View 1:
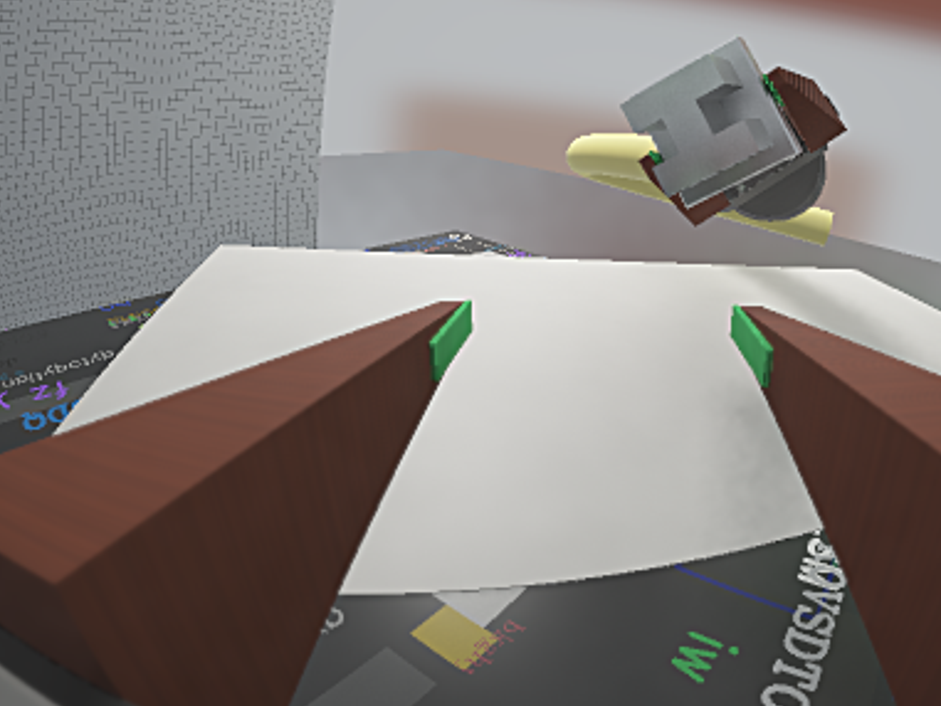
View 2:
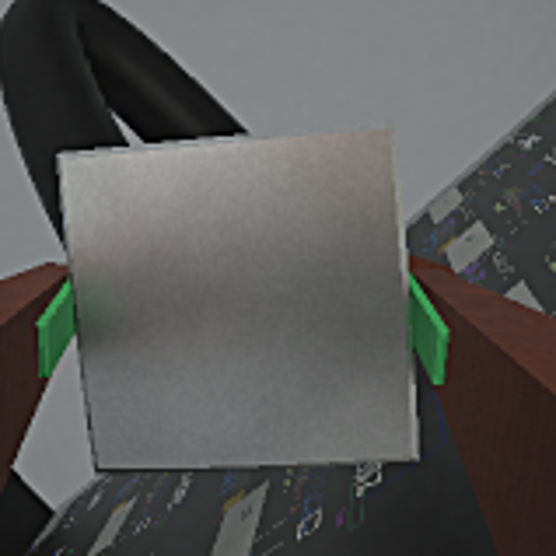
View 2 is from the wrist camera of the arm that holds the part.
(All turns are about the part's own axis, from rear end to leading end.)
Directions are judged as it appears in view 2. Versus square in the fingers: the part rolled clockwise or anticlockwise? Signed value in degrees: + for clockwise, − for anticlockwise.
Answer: -6

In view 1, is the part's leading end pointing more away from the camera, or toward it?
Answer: Toward
